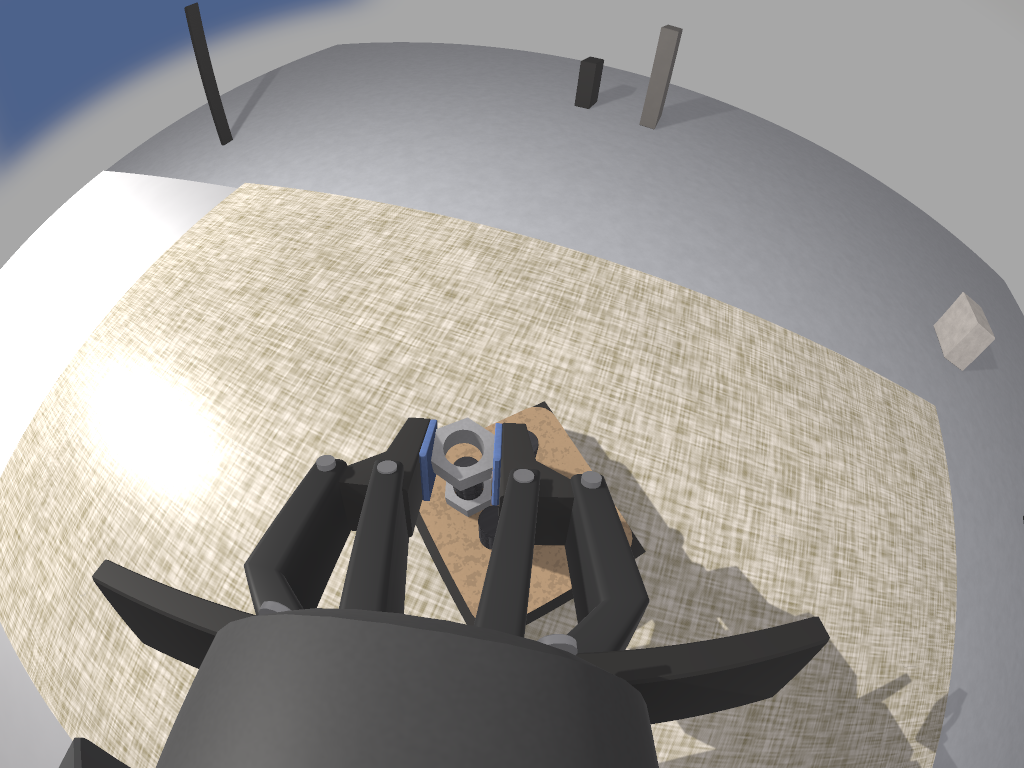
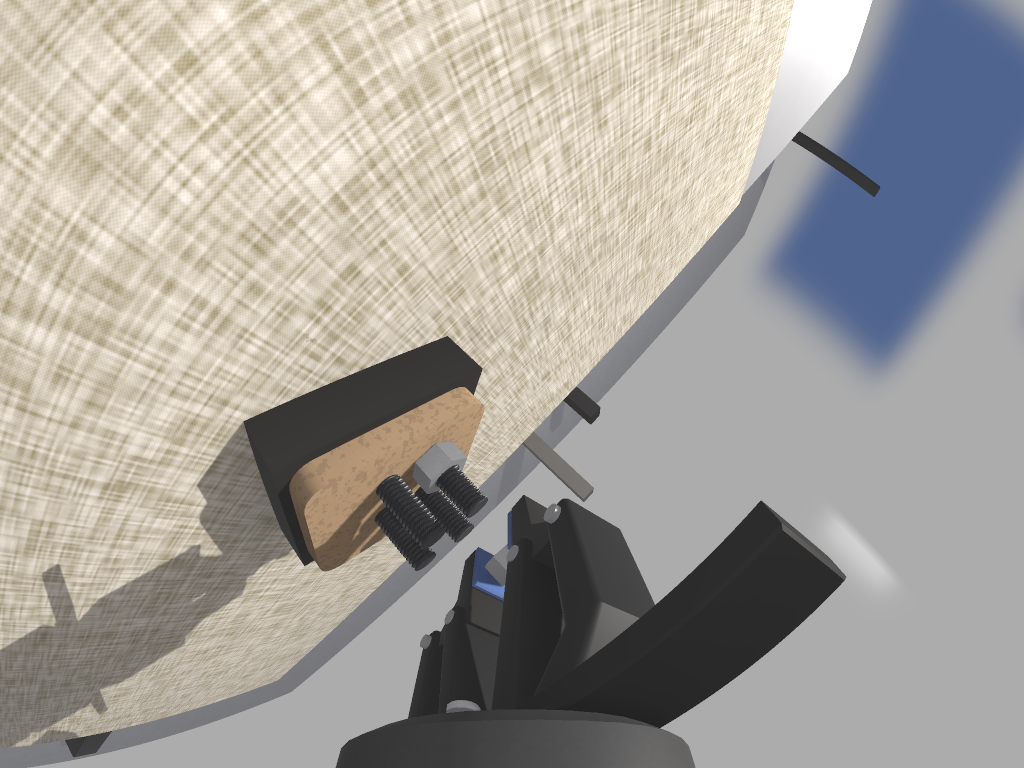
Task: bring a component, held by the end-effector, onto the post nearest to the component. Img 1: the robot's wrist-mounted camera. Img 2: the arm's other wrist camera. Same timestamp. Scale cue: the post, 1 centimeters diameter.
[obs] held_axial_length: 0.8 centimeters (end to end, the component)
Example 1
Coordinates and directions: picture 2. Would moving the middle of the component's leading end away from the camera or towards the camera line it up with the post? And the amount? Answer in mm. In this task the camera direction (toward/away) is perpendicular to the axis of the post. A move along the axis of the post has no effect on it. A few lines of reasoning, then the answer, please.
Picture 2: leading end at (506, 547), post at (477, 508)
Picture 1: leading end at (464, 460), post at (466, 469)
Let g be the gap along the axis, d the offset away from picture 2's camera, and s the offset to the right in picture 2
s ≈ -2.0 mm
In picture 2 it looks 15.0 mm out along the axis: 0.98 g + 0.21 d = 15.0
In picture 1 it looks -0.5 mm across the axis (right is positive): 0.66 d - 0.75 s = -0.5
Solving: g = 16.0 mm, d = -3.0 mm
So: away, 3.0 mm
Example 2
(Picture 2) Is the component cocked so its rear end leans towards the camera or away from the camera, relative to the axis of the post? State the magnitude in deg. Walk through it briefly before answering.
If it were straight, the component would be seen about 85° from end-on
It's seen about 86° from end-on
Its rear end leans 86 - 85 = 1° away from the camera, so its leading end points towards the camera
So: away, 1 deg
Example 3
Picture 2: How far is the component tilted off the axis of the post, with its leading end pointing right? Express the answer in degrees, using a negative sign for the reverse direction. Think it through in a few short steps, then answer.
Leading end at (506, 547)
10 mm back along its center line: (528, 570)
If it were straight, that would be at (529, 570)
The difference has a component of 1.0 px left
At about 3.23 px/mm, that's 1.0 / 3.23 = 0.3 mm
Its rear end leans asin(0.3 / 10) = 2° that way, so its leading end points right
So: +2
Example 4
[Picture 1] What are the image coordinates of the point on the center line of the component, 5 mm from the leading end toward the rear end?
(463, 453)
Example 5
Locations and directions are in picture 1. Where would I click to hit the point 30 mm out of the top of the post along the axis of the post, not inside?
(462, 426)
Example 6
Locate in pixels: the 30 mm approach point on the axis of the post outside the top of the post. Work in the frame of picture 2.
(542, 574)
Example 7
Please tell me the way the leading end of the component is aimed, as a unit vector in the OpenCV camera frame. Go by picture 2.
[-0.67, -0.66, 0.34]
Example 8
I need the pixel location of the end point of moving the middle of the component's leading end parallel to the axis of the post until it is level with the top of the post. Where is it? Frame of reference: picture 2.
(472, 511)
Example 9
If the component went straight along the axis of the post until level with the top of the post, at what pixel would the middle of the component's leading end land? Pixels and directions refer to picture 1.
(466, 480)
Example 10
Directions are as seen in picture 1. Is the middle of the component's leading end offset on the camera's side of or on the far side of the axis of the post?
camera's side
